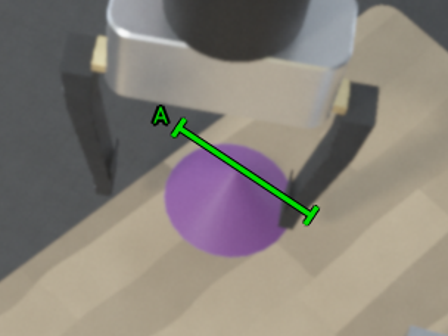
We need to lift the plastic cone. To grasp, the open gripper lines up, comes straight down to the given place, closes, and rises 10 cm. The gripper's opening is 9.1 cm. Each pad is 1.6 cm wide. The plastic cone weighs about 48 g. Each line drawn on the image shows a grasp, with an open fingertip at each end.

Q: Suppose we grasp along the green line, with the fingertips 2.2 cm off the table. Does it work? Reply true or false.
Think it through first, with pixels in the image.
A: Open fingertips: (178, 127) and (311, 215)
Way in: clear.
The fingers overlap it by 1.3 cm from their tips.
They meet a corner or a slope.
That's too steep for friction to hold.
Answer: false
